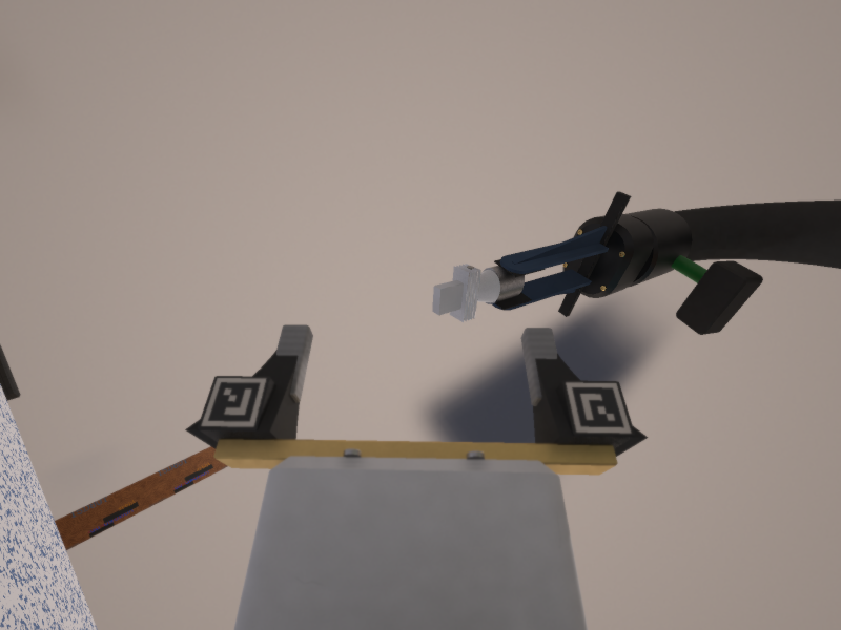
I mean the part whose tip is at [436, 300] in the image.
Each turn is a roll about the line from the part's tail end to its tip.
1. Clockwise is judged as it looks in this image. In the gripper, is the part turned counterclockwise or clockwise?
counterclockwise
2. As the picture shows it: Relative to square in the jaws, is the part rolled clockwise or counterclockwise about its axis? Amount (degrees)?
12 degrees counterclockwise
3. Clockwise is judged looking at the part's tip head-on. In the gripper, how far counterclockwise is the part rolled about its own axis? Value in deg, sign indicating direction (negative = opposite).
12
